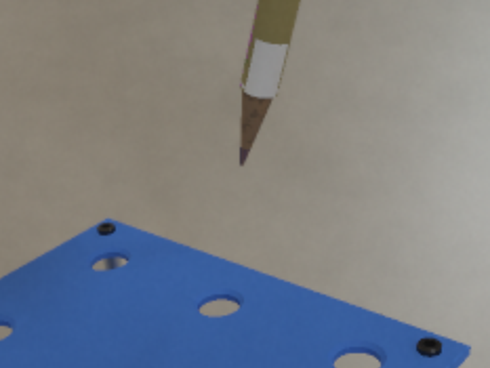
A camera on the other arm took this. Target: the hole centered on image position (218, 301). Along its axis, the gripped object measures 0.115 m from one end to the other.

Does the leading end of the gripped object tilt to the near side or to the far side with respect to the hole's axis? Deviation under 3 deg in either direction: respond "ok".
far side
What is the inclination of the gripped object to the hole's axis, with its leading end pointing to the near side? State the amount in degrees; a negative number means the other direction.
-5
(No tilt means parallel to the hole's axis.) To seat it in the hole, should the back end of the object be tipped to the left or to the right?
left
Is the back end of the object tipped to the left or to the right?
right
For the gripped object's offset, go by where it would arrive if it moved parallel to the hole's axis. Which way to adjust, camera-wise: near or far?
Near.
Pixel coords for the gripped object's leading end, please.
(241, 164)
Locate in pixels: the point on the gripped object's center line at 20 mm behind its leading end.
(260, 81)
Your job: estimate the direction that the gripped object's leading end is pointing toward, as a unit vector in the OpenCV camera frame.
[-0.17, 0.78, 0.60]
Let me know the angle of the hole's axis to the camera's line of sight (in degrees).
57
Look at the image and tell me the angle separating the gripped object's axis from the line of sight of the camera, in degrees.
62
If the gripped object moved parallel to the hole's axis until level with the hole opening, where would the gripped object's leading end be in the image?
(248, 243)
